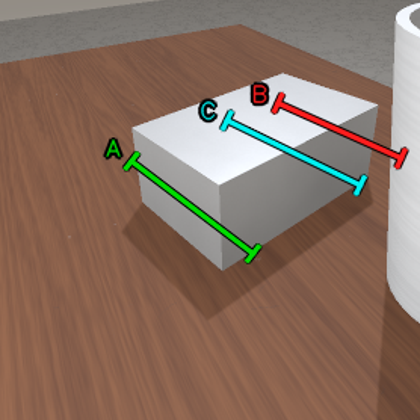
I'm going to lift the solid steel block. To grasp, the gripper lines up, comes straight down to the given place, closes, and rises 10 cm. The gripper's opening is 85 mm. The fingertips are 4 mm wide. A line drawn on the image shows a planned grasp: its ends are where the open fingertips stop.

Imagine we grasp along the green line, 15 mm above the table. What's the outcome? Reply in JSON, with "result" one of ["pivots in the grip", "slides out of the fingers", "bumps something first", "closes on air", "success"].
{"result": "pivots in the grip"}
